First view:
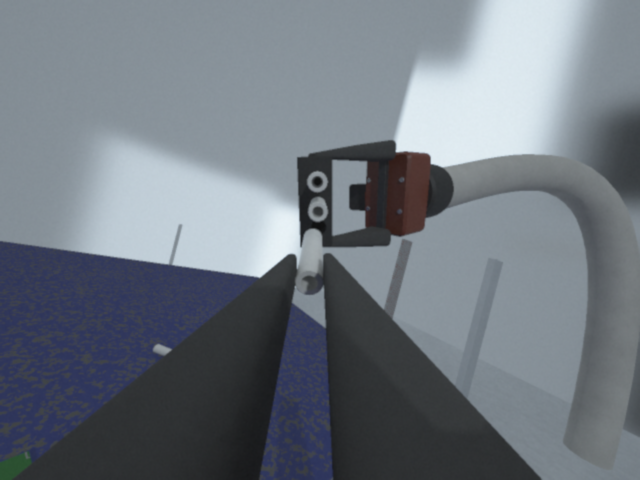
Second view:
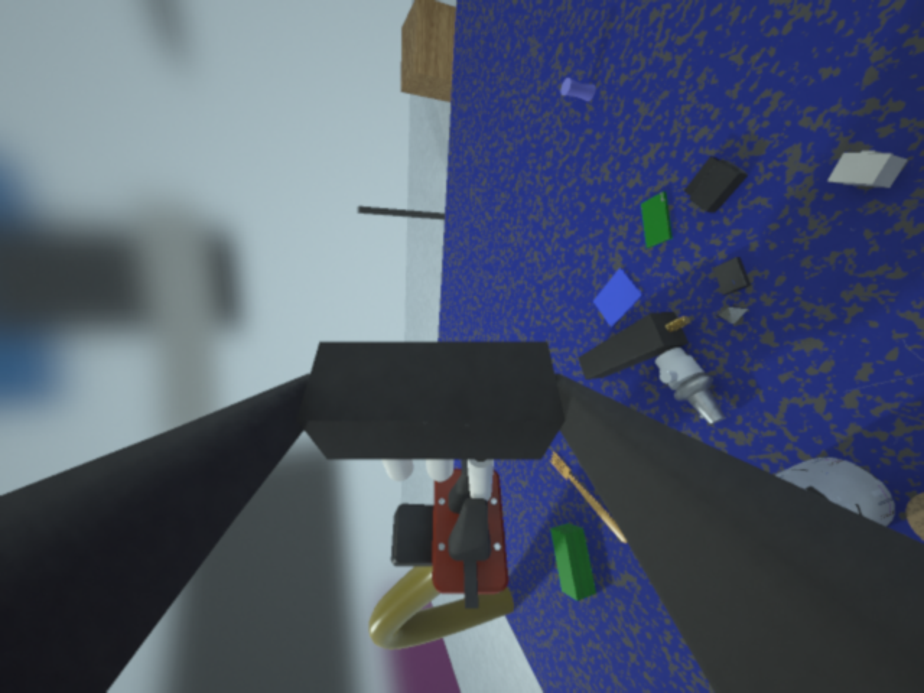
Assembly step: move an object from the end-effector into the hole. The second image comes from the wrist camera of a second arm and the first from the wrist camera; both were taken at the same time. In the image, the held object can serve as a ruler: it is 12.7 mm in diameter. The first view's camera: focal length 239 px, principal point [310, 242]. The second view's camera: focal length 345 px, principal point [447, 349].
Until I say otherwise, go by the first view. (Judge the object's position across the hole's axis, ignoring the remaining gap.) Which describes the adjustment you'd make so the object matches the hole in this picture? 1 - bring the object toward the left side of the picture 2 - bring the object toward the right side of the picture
2

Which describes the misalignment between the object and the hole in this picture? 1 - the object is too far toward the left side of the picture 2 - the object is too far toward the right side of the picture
1

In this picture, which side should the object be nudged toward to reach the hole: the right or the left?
It should be nudged toward the right.

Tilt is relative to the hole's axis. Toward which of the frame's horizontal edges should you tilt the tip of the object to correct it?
Toward the bottom edge
